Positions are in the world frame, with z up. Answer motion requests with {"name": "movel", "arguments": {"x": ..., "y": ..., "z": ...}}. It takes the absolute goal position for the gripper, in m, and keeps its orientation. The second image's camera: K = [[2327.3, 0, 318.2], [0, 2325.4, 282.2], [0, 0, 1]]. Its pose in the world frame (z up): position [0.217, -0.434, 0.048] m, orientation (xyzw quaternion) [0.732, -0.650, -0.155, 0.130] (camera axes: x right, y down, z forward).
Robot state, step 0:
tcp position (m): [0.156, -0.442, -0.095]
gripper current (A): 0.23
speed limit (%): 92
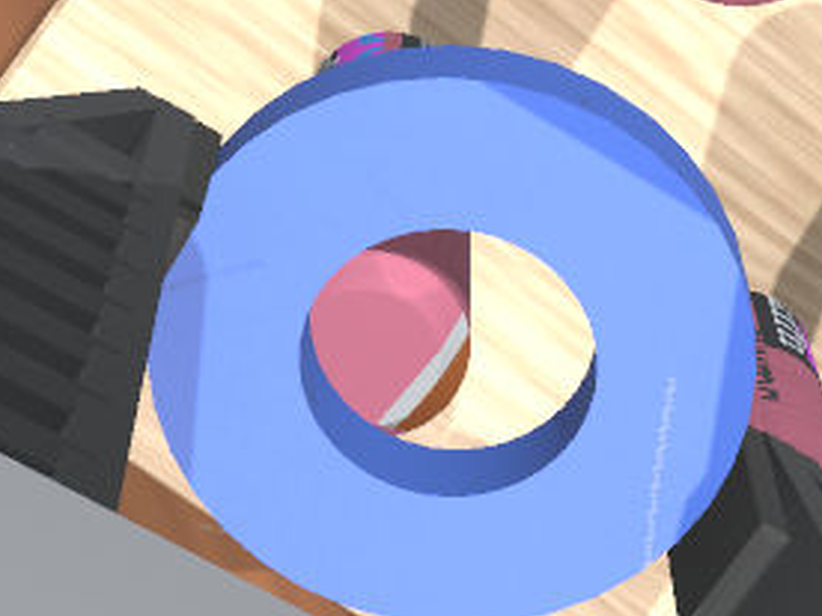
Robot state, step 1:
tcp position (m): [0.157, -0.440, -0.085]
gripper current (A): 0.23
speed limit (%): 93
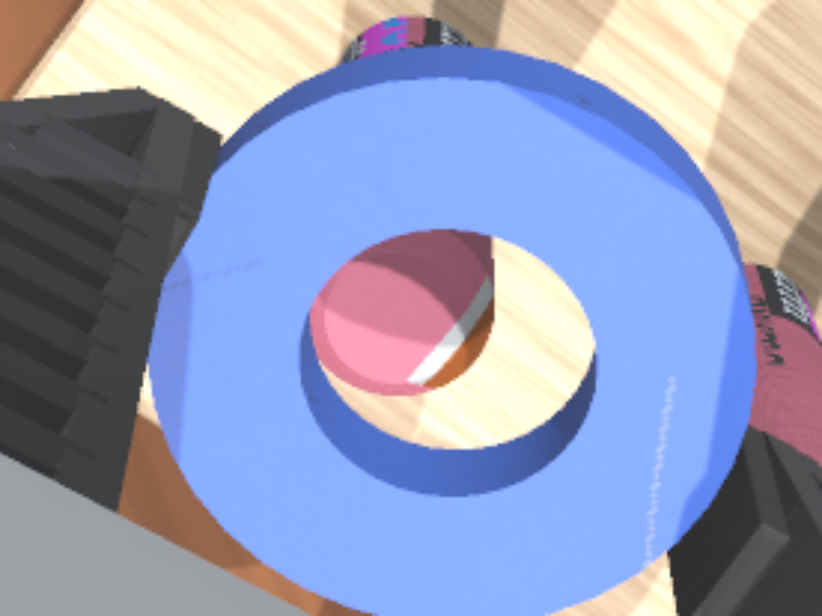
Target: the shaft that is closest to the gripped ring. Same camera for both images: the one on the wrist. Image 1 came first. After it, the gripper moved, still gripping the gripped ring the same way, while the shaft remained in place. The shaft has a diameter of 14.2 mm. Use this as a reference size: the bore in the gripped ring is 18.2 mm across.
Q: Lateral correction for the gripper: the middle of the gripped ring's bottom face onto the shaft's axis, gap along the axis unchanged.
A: {"name": "movel", "arguments": {"x": 0.149, "y": -0.437, "z": -0.085}}
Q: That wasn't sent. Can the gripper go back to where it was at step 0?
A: {"name": "movel", "arguments": {"x": 0.156, "y": -0.442, "z": -0.095}}
